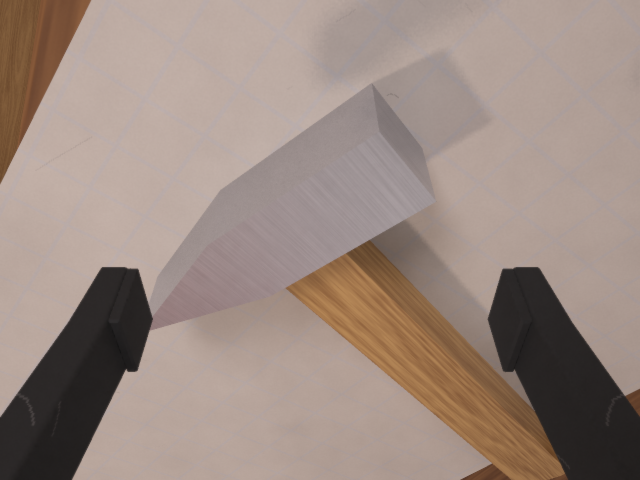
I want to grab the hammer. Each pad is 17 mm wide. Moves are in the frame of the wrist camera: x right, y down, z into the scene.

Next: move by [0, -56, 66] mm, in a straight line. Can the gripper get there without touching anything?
No.

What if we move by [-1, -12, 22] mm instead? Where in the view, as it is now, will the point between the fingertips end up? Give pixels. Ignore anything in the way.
[316, 241]

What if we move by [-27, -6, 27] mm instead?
[221, 263]

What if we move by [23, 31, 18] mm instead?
[409, 409]

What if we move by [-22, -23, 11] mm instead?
[231, 193]
